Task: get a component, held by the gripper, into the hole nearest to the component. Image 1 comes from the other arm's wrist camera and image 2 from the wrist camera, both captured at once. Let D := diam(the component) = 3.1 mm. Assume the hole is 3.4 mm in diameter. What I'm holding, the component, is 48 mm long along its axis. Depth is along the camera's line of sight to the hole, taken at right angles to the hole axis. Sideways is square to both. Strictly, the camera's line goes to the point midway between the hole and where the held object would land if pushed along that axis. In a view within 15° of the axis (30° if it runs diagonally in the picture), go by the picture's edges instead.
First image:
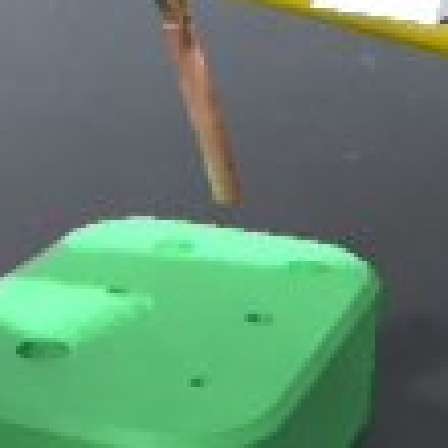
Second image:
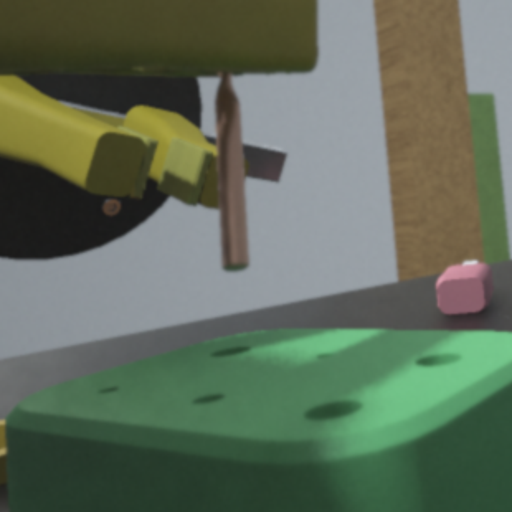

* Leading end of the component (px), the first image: x=228, y=198
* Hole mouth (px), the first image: x=260, y=318
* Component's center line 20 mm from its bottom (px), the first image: x=180, y=33
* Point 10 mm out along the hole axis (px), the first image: x=264, y=236
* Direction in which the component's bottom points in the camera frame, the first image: [0.32, 0.83, 0.46]
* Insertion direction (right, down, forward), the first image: [0.03, 0.92, 0.40]
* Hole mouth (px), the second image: x=208, y=399
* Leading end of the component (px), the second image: x=235, y=269
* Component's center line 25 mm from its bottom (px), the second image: x=226, y=81
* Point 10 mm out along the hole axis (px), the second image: x=202, y=308
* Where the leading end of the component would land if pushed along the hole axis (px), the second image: x=244, y=386
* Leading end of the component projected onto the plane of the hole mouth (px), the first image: x=224, y=310

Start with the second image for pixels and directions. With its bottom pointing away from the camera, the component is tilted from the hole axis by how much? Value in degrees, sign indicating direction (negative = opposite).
-18

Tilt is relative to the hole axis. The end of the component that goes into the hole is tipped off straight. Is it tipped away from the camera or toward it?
toward

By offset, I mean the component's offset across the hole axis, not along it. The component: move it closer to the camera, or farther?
Closer

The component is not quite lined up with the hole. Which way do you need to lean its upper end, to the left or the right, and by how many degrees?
To the left, 2°

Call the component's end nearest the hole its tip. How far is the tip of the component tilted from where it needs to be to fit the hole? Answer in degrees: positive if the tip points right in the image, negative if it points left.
-2°

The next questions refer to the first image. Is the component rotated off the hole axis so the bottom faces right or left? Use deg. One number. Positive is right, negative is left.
+16
